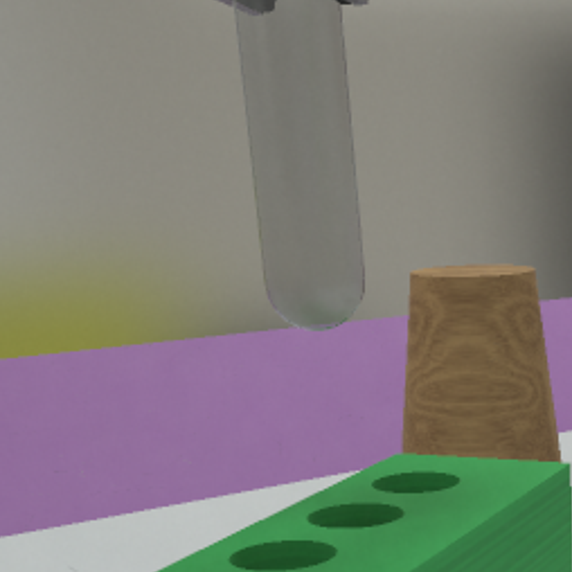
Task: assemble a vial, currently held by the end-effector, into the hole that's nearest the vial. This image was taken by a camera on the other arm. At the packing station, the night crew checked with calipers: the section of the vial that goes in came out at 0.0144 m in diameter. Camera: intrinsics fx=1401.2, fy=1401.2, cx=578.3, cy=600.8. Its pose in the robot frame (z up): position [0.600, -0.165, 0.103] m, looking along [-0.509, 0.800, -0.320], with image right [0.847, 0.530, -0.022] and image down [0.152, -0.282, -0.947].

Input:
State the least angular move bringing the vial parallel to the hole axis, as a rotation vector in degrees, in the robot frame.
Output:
[0, 1, 0]
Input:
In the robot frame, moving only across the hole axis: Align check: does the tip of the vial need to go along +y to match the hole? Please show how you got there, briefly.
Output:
Move right ≈ 3.2 mm, along [0.74, 0.67, 0.00]
Move farther from the camera ≈ 3.2 mm, along [-0.67, 0.74, 0.00]
y: 3.2 × 0.67 + 3.2 × 0.74 = 4.5 mm
Answer: Yes
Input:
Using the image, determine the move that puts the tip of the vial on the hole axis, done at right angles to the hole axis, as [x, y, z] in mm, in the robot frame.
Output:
[0.2, 4.5, 0.0]
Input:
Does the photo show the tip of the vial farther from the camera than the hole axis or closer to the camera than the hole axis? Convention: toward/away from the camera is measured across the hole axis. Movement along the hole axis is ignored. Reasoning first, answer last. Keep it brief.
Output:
Bottom at [319, 329], hole at [355, 515]
Gap along the axis ≈ 29.0 mm
Pushed straight in, it lands at [335, 522]
Its miss has a component of 5.4 px closer to the camera
Scale that way ≈ 1.68 px/mm
Offset = 5.4 / 1.68 = 3.2 mm
Answer: Closer
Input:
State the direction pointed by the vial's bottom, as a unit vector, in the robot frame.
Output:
[0.02, 0.01, -1.00]
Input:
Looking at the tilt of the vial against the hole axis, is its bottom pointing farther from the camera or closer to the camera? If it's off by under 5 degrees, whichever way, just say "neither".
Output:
neither
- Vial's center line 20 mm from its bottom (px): [305, 186]
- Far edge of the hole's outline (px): [354, 503]
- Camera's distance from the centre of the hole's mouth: 21.9 cm
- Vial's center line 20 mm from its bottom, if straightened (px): [308, 186]
